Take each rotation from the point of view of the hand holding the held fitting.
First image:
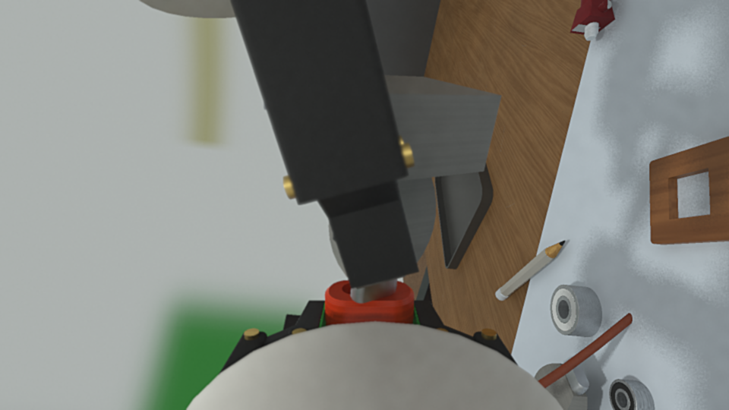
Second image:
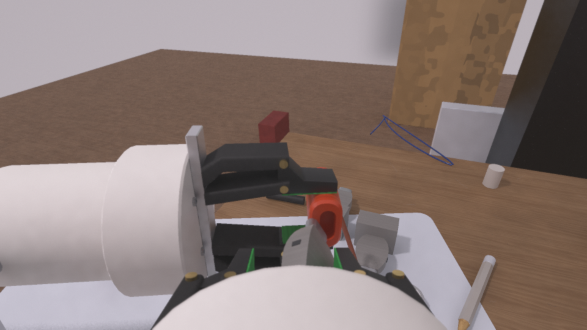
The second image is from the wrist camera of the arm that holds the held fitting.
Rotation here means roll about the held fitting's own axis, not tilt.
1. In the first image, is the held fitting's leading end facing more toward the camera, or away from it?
Away
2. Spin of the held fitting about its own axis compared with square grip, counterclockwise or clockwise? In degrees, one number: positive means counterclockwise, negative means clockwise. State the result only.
30
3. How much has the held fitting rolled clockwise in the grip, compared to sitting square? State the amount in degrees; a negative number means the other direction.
-30
